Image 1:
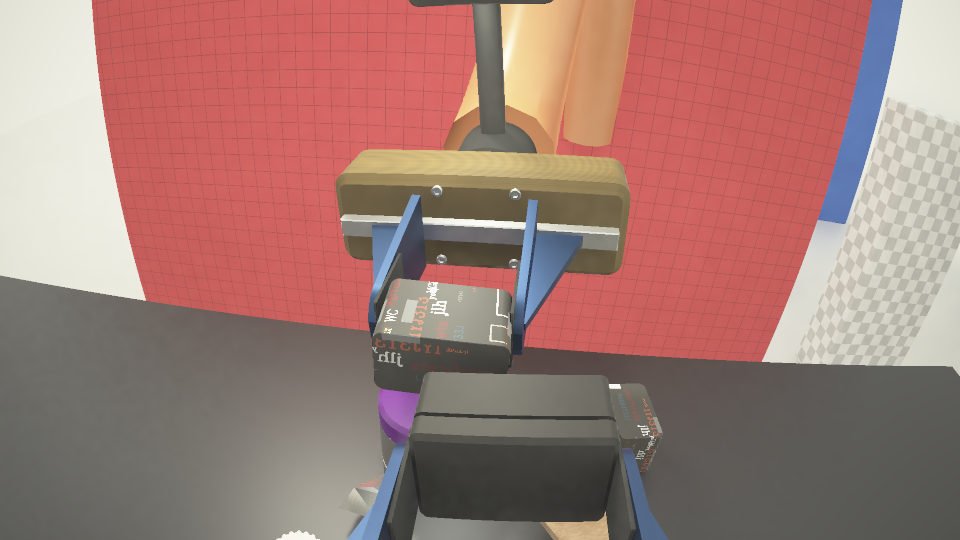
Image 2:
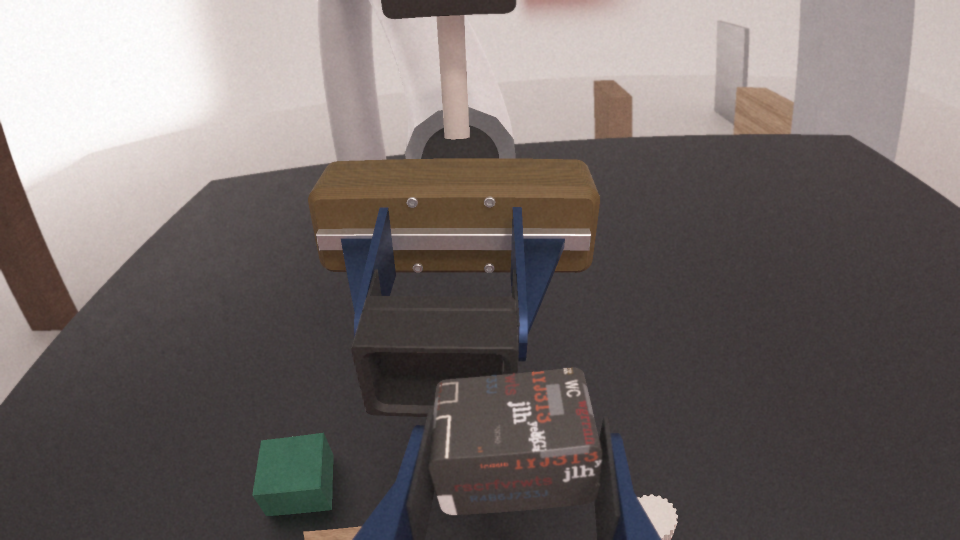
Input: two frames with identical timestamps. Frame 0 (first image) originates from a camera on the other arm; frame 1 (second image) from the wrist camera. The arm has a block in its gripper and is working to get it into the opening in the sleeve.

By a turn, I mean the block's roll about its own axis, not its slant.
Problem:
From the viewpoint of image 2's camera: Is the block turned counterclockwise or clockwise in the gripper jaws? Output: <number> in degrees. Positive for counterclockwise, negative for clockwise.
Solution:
6
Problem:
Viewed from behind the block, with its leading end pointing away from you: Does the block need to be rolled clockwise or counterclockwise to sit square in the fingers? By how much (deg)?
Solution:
6° clockwise
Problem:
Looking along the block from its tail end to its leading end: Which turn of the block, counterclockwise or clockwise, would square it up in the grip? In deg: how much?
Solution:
6° clockwise
